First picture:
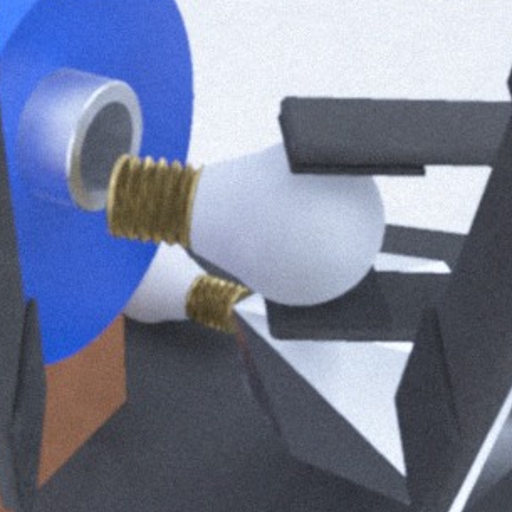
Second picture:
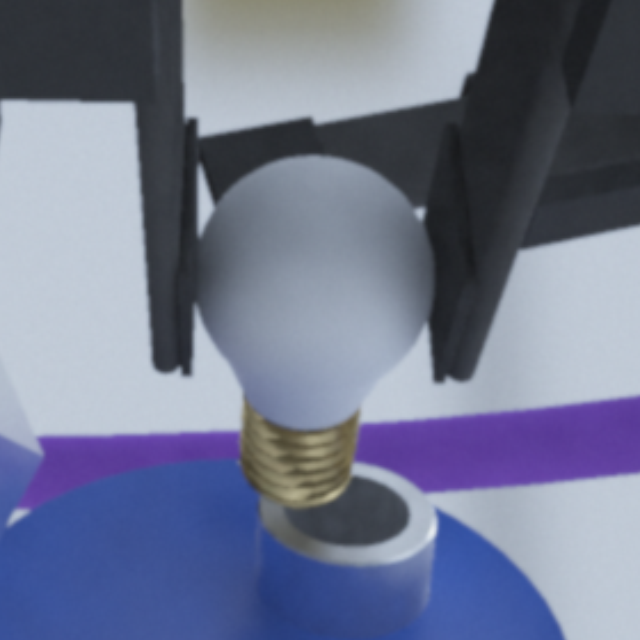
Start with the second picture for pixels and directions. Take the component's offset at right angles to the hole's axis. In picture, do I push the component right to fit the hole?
Yes
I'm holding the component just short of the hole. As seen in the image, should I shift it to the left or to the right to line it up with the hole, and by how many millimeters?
To the right, 7.7 mm
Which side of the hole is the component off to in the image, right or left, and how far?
Left, 7.7 mm
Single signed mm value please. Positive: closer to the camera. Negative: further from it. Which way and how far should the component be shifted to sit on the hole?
2.6
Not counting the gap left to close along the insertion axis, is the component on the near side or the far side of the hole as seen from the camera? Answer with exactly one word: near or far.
far
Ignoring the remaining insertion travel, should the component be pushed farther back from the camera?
No.
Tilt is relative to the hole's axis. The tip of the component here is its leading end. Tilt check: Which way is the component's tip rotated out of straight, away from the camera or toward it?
The tip is rotated 17° away from the camera.
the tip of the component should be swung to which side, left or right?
right
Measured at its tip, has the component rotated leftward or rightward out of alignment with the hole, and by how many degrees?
Leftward, 2°
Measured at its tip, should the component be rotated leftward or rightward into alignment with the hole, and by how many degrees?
Rightward, 2°
